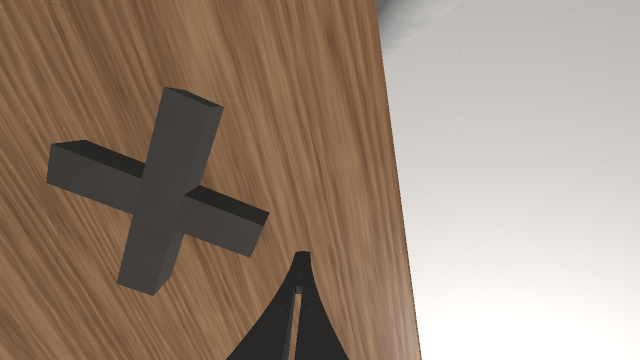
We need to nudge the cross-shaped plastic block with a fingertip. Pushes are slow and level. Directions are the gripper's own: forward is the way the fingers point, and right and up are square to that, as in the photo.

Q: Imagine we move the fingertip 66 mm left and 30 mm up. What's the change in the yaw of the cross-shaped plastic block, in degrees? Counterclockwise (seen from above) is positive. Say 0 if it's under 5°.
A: 0

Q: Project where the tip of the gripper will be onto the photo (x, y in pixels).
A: (198, 213)

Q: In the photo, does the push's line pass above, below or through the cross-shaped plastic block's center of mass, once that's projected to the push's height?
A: Through it

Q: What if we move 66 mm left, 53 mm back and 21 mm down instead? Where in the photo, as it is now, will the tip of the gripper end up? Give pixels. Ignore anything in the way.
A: (159, 356)

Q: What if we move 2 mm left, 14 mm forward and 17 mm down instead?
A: (302, 262)

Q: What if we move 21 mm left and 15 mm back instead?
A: (266, 268)

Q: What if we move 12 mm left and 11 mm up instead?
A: (285, 239)
